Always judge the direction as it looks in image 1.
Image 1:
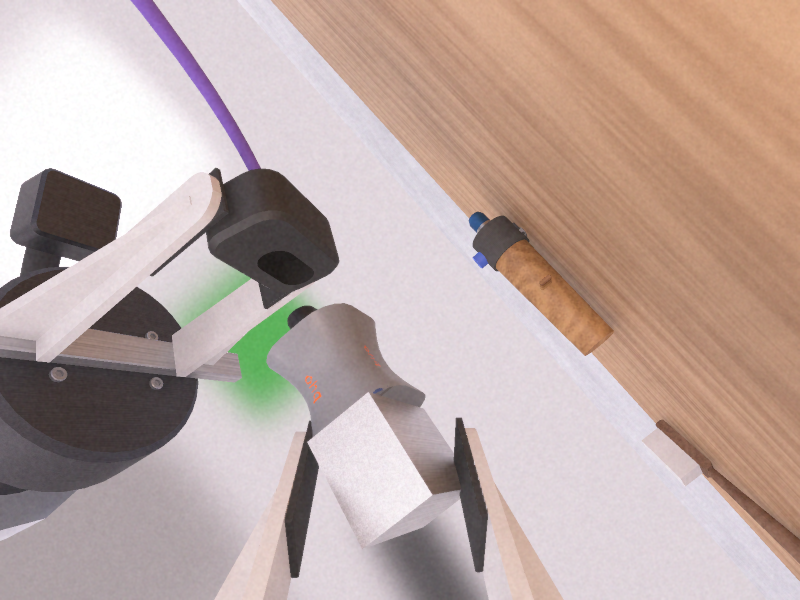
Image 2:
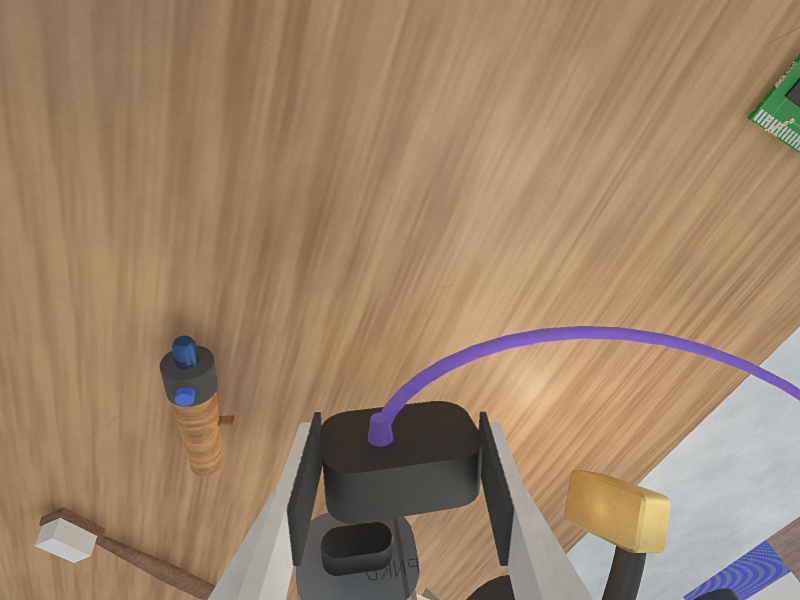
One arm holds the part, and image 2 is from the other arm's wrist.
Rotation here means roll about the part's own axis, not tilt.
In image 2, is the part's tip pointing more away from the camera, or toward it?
Toward
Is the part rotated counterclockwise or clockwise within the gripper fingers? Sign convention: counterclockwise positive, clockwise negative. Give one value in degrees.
28
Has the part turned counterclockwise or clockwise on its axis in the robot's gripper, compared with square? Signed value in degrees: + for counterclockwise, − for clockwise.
28
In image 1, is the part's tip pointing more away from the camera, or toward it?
Away
